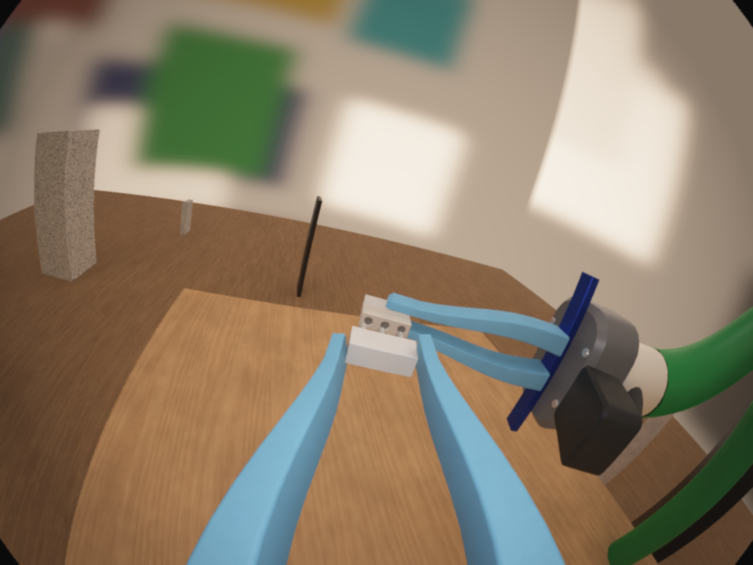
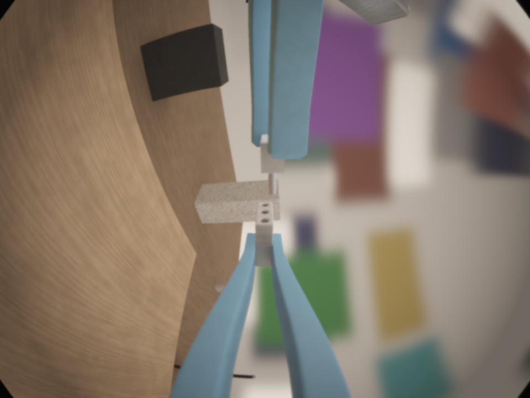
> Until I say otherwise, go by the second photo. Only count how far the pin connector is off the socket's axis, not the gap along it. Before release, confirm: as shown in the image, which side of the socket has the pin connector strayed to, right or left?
Right
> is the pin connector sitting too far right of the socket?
yes
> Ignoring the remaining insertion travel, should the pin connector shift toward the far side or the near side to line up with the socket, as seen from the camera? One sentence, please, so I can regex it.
It should shift toward the near side.
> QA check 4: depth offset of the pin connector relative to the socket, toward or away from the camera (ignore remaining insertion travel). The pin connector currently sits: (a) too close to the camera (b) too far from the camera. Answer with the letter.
b
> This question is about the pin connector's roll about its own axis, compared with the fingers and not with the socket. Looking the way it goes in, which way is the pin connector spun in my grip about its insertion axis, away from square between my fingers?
Clockwise
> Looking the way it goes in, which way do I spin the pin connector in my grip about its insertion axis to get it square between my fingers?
Counterclockwise
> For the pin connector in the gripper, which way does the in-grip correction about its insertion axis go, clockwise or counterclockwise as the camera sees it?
counterclockwise
